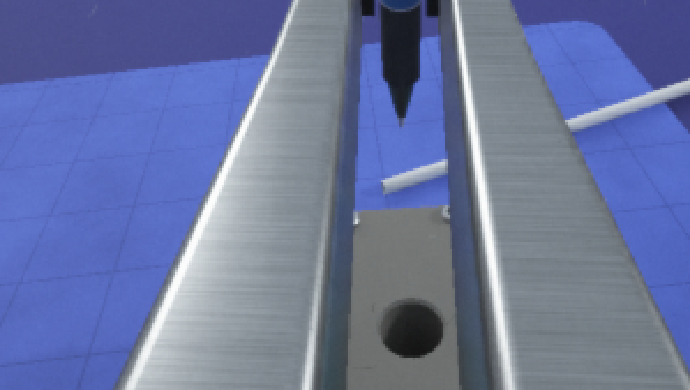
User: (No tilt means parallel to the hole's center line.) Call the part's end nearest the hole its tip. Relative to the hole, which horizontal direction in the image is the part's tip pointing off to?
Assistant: Left
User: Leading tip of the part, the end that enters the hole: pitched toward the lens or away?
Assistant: Away
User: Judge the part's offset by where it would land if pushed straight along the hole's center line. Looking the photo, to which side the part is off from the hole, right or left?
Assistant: Right
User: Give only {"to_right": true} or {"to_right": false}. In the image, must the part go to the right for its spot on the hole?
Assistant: {"to_right": false}
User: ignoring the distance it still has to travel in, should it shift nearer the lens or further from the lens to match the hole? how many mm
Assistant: nearer the lens, 16.0 mm
